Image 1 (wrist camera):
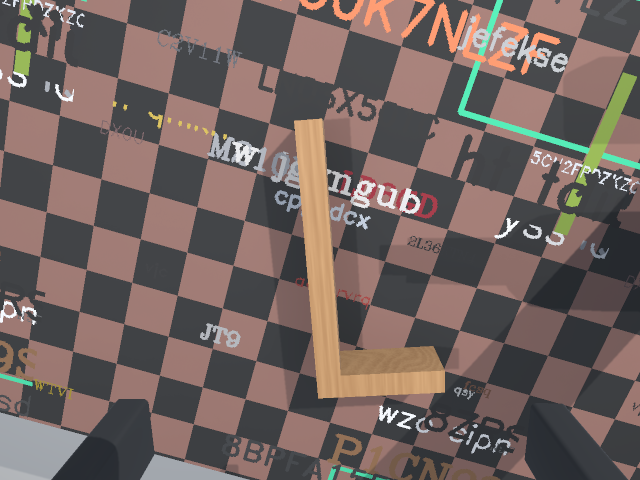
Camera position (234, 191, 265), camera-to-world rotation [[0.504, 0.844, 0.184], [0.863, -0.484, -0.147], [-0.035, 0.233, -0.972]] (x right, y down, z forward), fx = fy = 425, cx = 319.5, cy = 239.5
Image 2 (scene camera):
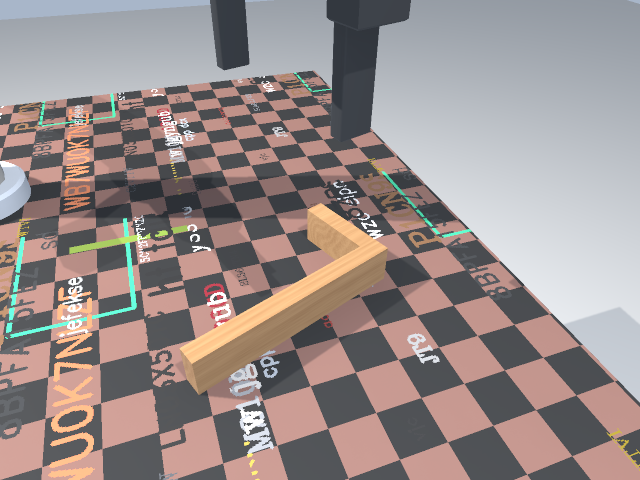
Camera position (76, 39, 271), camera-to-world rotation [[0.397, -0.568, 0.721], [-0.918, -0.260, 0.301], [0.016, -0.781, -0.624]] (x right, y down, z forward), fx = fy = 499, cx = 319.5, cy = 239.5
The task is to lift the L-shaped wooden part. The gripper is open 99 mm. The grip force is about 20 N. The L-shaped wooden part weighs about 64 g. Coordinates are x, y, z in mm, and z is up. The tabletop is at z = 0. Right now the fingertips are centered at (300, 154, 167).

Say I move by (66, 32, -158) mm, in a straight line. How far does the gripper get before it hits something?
About 150 mm

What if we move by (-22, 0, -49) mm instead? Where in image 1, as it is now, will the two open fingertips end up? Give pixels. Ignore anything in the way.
(174, 295) and (442, 295)
